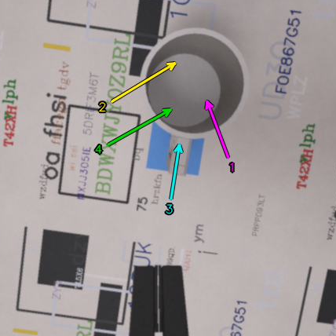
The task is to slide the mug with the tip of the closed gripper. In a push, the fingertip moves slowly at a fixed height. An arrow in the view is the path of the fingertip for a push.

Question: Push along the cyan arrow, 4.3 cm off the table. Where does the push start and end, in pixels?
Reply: From (171, 198) to (179, 145)

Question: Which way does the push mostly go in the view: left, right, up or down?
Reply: up

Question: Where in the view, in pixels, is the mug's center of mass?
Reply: (186, 96)

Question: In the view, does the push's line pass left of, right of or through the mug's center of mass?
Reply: Through it

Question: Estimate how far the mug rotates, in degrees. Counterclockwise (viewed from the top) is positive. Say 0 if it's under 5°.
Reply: 0
